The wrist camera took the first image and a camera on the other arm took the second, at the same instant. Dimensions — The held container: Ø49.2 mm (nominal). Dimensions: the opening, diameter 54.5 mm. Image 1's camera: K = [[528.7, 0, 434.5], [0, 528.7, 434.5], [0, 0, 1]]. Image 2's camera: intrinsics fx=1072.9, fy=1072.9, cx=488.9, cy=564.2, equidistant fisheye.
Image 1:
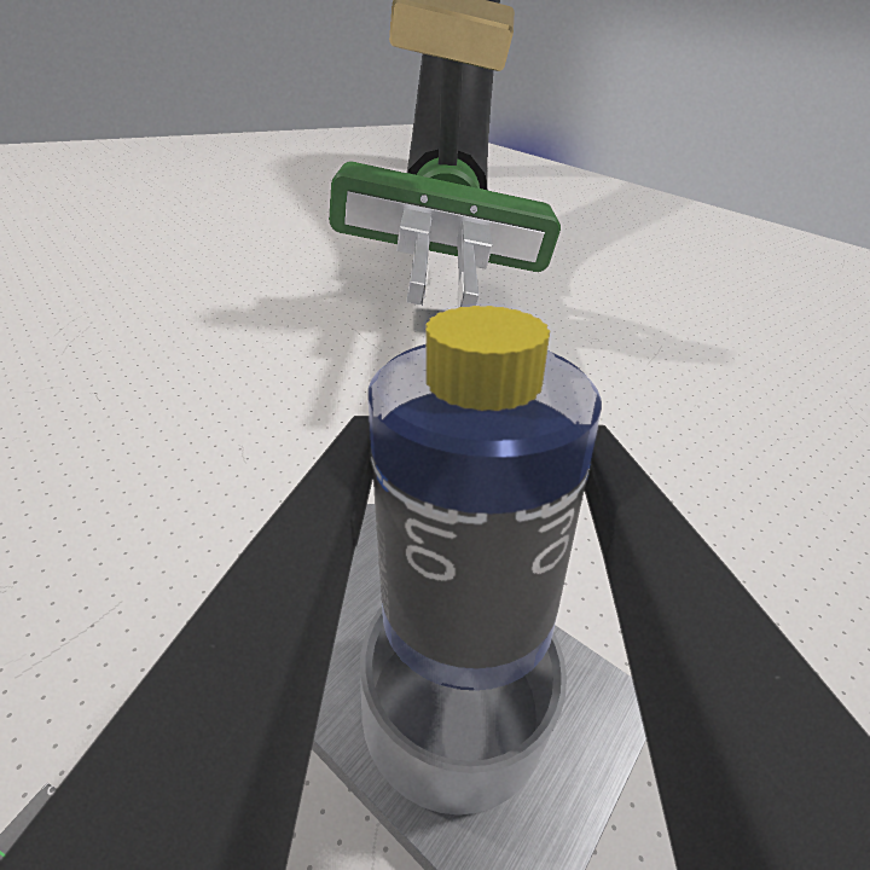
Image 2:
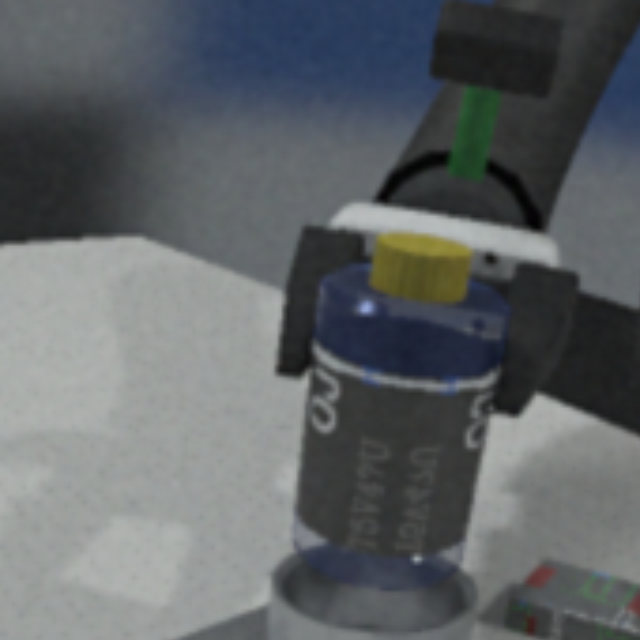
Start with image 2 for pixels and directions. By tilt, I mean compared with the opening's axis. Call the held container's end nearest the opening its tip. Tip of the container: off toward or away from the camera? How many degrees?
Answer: Away, 5°
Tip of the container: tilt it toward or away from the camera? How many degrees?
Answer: Toward, 5°
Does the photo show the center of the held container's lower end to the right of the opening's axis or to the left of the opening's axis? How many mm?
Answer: left, 0.2 mm
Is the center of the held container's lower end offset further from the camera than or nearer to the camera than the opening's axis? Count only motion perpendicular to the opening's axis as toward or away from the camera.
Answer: nearer
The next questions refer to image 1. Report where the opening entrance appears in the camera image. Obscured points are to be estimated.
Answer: (463,658)
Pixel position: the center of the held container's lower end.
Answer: (467,613)
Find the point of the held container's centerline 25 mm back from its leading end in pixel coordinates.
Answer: (471,553)
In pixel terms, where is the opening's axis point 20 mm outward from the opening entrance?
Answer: (470,620)
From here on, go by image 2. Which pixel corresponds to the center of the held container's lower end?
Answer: (376,548)
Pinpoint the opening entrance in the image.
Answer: (374,583)
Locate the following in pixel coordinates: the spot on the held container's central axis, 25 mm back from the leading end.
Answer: (388,469)
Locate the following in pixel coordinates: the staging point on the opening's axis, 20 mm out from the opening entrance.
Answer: (379,520)
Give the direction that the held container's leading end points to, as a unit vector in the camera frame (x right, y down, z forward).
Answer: [-0.18, 0.86, 0.48]
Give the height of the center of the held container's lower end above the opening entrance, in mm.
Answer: 14.0 mm
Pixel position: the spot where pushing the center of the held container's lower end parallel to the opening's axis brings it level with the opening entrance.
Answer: (373,592)
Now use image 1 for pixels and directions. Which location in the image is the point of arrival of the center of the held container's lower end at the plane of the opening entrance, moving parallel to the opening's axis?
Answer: (462,639)
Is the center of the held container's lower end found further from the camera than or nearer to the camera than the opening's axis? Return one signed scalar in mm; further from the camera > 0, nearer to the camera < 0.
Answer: 5.8
